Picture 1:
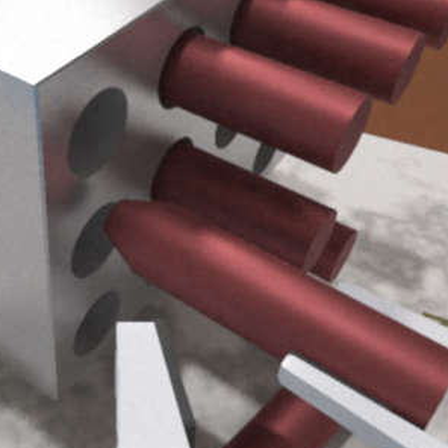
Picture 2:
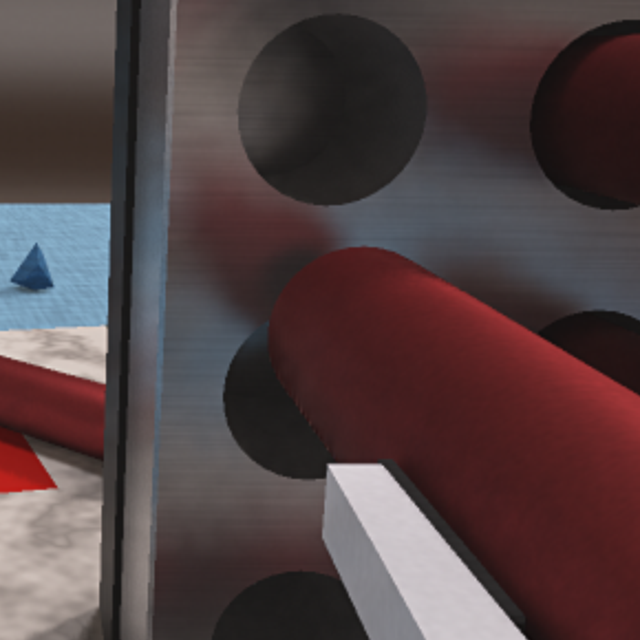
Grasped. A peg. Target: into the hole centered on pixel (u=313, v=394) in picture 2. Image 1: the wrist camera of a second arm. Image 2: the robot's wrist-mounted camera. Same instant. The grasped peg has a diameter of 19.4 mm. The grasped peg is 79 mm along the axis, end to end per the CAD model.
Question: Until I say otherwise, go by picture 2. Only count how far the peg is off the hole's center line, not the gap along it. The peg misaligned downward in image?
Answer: No

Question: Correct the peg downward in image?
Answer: Yes
